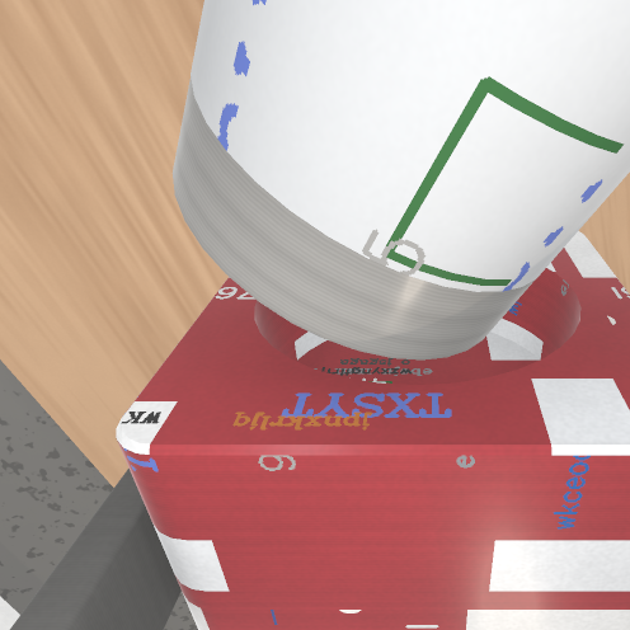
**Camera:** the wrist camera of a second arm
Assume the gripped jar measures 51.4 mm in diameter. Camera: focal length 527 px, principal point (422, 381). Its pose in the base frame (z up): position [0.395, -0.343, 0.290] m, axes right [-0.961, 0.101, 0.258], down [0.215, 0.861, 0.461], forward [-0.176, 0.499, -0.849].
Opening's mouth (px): (417, 294)
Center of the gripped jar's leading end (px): (353, 235)
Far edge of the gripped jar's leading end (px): (371, 165)
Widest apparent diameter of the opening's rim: 324 px
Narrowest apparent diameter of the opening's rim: 144 px
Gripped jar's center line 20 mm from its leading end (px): (413, 116)
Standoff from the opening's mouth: 14.9 mm
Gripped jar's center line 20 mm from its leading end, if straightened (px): (341, 87)
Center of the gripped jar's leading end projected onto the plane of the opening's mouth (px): (359, 321)
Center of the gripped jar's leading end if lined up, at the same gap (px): (417, 214)

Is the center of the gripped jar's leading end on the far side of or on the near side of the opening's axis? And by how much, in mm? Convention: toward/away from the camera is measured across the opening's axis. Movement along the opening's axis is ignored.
9.9 mm to the near side

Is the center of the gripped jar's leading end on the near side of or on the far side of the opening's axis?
Near side

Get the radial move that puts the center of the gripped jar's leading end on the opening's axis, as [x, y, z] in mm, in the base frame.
[-12.3, 0.2, -7.7]

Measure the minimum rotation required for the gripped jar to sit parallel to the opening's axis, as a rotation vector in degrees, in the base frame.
[20, 1, 24]

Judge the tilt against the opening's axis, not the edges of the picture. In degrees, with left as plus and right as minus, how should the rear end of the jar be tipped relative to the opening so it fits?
+27°

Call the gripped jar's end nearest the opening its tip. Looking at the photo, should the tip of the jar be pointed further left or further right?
It should be pointed further right.

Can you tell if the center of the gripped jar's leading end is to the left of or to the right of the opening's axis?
Left

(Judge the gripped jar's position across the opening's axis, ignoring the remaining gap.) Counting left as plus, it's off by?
10.5 mm

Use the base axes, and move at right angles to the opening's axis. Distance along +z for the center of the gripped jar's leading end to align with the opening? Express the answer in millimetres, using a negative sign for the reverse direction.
-7.7

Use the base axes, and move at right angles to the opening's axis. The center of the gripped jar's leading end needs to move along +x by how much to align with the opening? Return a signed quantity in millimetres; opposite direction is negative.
-12.3

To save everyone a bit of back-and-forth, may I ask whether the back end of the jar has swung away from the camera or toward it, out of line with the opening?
Toward

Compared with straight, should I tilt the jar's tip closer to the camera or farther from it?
Closer to the camera.
